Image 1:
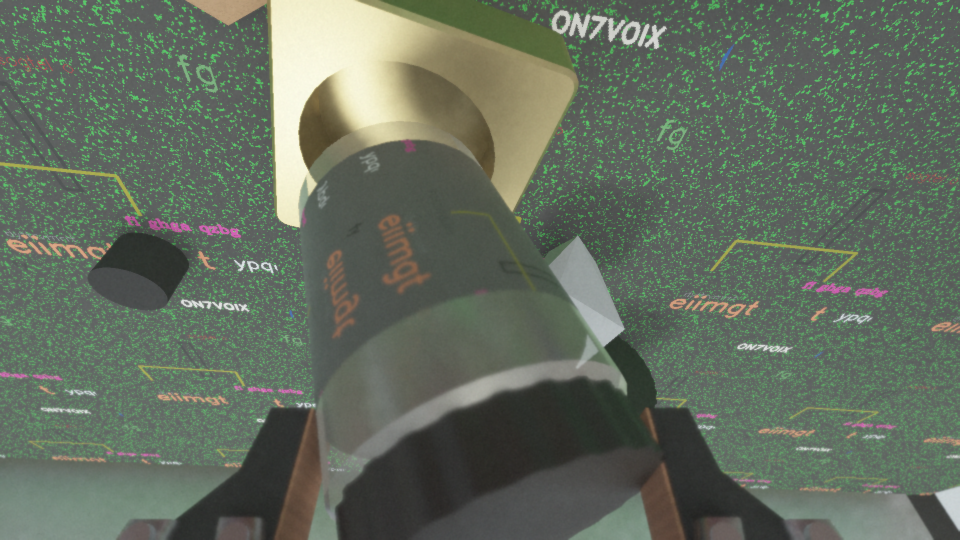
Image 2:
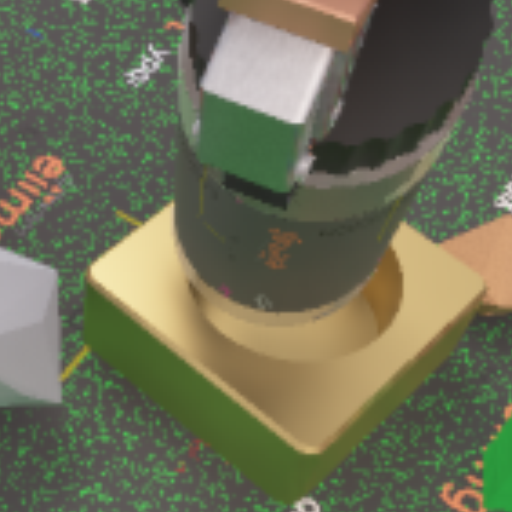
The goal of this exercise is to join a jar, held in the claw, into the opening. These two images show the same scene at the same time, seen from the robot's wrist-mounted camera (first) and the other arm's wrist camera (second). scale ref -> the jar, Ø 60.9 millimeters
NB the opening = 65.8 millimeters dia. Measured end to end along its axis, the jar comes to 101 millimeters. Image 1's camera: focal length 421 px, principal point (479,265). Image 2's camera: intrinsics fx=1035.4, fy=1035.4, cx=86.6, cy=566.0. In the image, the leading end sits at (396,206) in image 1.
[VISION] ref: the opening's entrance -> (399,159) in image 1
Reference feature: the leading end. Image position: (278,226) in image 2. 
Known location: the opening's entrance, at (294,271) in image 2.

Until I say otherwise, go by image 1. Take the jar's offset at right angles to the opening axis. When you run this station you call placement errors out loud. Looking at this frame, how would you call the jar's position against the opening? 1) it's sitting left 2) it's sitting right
2

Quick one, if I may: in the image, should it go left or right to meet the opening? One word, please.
left

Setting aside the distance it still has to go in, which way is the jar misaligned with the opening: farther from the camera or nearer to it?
Farther

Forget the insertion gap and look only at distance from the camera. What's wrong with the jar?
Too far from the camera.

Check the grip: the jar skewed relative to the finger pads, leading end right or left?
left

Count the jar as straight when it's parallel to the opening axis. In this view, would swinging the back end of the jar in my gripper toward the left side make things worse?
No

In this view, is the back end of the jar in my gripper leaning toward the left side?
No

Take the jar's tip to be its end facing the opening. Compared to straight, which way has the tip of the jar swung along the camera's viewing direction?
Away from the camera
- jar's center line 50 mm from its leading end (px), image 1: (437,317)
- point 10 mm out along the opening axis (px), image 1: (395,177)
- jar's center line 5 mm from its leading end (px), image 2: (280,219)
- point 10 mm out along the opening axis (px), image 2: (302,248)
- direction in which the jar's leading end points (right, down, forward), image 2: [0.06, 0.10, 0.99]
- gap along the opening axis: 14.5 mm
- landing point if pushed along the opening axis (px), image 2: (268,261)
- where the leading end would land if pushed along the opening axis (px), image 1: (402,179)

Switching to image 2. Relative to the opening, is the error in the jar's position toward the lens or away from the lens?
Away from the lens

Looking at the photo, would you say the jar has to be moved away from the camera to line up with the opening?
No
